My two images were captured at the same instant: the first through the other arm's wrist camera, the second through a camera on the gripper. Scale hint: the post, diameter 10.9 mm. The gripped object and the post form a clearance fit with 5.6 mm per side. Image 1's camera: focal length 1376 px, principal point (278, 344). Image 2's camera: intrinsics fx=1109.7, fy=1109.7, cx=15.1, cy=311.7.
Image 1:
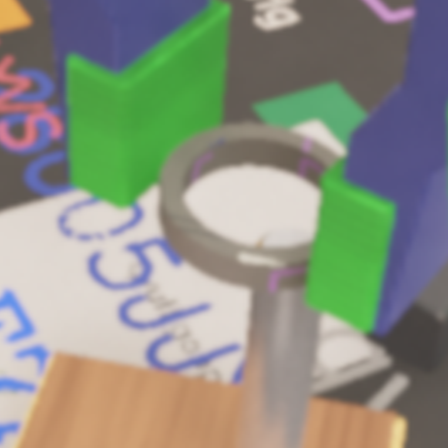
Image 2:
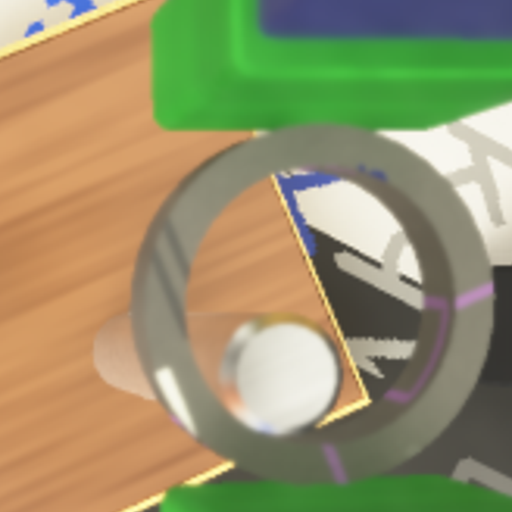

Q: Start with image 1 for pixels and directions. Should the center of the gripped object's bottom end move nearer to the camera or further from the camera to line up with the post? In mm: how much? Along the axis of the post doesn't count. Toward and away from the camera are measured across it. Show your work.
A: Image 1: leading end at (258, 219), post at (293, 248)
Image 2: leading end at (296, 303), post at (286, 375)
Let g be the gap along the axis, d the offset away from image 1's camera, and s the offset to the right in image 1
s ≈ -5.2 mm
In image 1 it looks 3.5 mm out along the axis: 0.74 g + 0.67 d + 0.01 s = 3.5
In image 2 it looks -6.1 mm across the axis (down is positive): -0.62 d + 0.78 s = -6.1
Solving: g = 1.8 mm, d = 3.3 mm
=> nearer, 3.3 mm
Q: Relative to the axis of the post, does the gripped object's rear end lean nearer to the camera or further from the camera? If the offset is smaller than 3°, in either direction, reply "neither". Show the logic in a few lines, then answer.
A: Leading end at (258, 219)
10 mm back along its center line: (267, 165)
If it were straight, that would be at (264, 163)
The difference has a component of 1.0 px nearer to the camera
At about 4.71 px/mm, that's 1.0 / 4.71 = 0.2 mm
Its rear end leans asin(0.2 / 10) = 1° that way, so its leading end points further from the camera
=> neither
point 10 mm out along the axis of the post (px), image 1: (299, 193)
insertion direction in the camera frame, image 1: [-0.08, 0.69, 0.72]
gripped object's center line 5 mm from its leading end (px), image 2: (320, 305)
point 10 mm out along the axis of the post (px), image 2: (333, 383)
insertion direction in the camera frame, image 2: [-0.11, 0.00, 0.99]
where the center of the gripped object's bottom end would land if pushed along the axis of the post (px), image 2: (289, 303)
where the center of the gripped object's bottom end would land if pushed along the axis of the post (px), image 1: (257, 229)
